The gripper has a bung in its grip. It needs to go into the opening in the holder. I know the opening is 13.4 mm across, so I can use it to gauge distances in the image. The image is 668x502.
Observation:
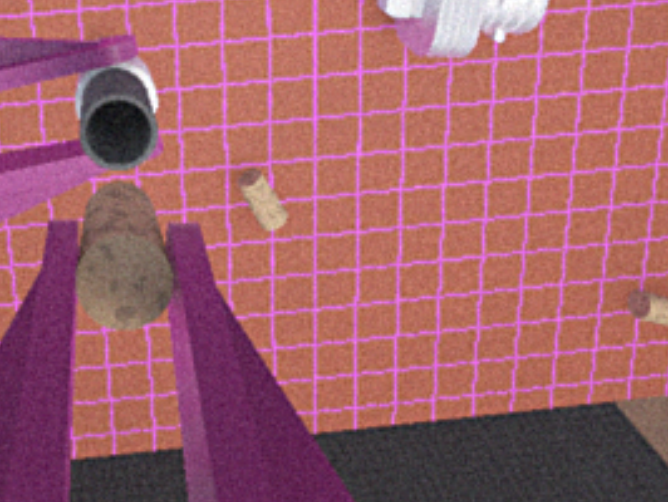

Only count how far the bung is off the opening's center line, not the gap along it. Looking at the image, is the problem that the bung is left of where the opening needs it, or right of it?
It's left of it.
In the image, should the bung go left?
No
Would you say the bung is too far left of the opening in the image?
Yes
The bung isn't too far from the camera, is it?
Yes, it is.
